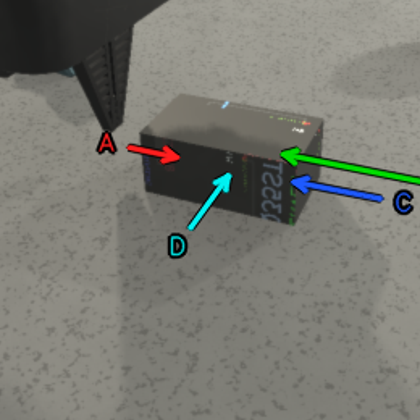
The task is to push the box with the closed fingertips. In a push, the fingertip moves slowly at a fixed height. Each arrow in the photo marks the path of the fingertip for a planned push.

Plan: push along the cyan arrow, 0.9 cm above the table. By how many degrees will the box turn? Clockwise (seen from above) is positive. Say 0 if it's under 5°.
0
